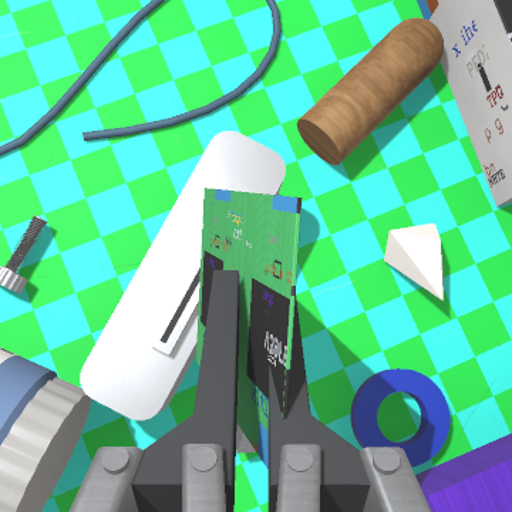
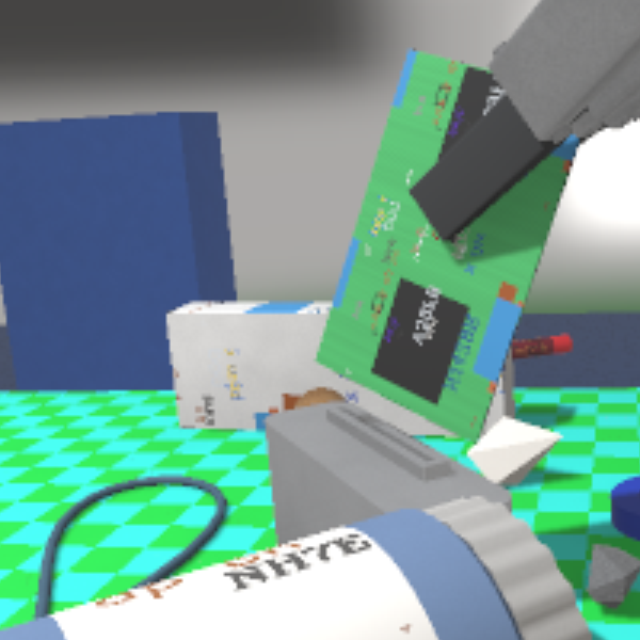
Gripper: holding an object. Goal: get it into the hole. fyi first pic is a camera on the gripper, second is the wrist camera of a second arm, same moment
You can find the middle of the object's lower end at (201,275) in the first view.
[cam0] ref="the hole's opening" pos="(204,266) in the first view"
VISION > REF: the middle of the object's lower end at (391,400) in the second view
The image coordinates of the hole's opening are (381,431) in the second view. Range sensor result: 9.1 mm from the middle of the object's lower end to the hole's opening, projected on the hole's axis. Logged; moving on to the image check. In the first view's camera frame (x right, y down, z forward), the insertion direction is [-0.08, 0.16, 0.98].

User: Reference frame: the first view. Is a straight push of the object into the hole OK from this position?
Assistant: No. Tilt the object's tail end 12° left and 17° up in the image, pivoting on its leading end. Twist it 27° clockwise, as seen from its tail end. Shift the object 0.6 mm right and 4.5 mm up in the image. Then push it straight in.
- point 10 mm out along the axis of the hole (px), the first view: (203,261)
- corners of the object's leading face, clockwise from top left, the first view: (203,192), (206,192), (198,356), (196,356)
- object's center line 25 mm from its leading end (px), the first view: (218,289)
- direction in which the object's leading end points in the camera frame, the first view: [-0.29, -0.14, 0.95]
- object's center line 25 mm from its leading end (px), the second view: (420,309)
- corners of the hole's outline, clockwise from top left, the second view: (338,408), (344,407), (434,459), (427,461)
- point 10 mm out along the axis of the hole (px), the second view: (379,395)
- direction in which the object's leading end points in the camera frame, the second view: [-0.30, 0.94, 0.18]
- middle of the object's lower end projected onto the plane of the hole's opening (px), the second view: (394,434)
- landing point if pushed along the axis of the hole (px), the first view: (201,280)
